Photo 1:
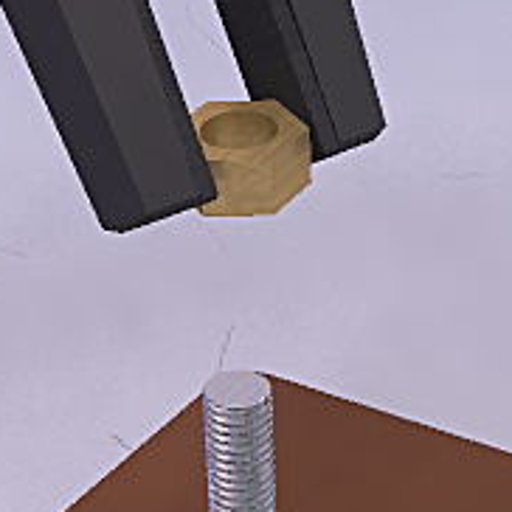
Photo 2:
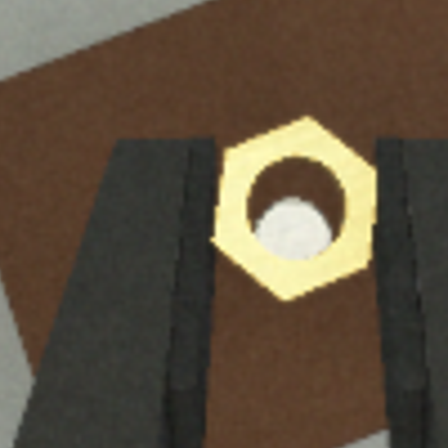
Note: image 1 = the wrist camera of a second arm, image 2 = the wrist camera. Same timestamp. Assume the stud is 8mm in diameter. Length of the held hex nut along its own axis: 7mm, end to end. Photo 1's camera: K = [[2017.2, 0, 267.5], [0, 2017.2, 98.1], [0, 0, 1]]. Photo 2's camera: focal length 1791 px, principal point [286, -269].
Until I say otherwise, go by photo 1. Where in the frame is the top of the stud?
[236, 387]
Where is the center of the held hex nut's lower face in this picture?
[241, 186]
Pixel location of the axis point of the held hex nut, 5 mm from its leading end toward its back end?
[239, 144]
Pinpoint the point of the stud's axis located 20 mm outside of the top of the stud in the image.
[228, 232]
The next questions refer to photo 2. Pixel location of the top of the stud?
[292, 240]
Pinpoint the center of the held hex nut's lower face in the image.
[293, 209]
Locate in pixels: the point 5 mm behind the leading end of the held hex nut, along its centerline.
[295, 208]
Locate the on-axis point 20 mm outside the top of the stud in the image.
[293, 244]
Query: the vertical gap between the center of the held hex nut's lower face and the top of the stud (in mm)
26.9 mm
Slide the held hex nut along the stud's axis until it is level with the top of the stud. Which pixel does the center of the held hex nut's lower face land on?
[293, 209]
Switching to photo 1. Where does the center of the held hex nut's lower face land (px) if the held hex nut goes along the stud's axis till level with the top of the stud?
[252, 399]
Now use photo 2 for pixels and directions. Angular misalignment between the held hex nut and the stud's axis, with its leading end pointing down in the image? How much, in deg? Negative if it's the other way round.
+2
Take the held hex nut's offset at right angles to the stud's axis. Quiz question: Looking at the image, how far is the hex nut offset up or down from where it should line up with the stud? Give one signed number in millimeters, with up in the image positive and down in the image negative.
+3.0 mm
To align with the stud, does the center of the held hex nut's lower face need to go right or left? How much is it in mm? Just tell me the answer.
Left, 0.1 mm
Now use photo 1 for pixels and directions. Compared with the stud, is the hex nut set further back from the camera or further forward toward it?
Further forward
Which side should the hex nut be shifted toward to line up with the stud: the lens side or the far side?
the far side
